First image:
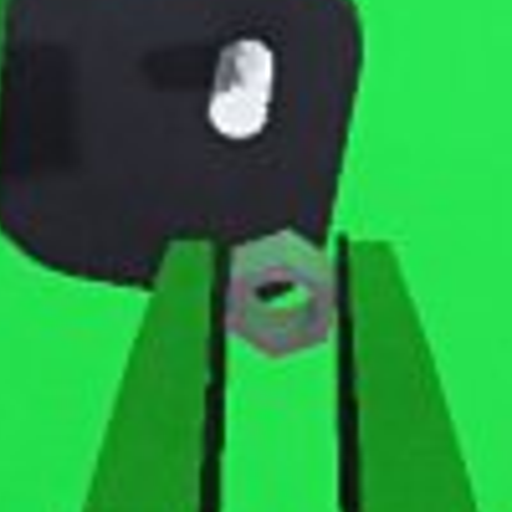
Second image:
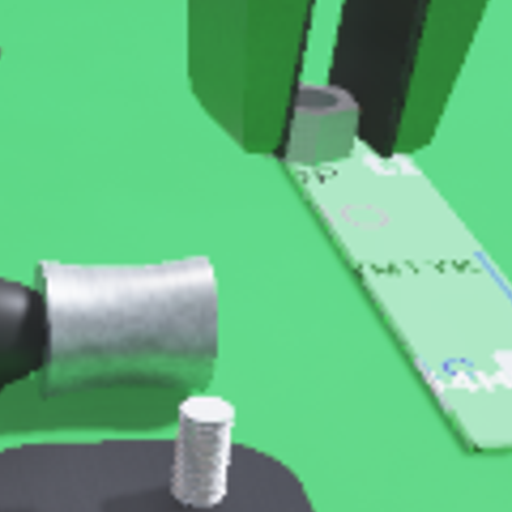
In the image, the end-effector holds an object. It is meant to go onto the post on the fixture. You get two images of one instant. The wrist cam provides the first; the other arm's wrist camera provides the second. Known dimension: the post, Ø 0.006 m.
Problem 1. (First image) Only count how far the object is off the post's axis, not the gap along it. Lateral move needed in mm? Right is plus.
-6.8 mm

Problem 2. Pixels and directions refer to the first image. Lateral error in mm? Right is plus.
6.8 mm

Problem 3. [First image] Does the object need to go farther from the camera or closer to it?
Farther from the camera, by 1.2 mm.

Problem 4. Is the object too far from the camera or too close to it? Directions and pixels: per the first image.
Too close to the camera, by 1.2 mm.
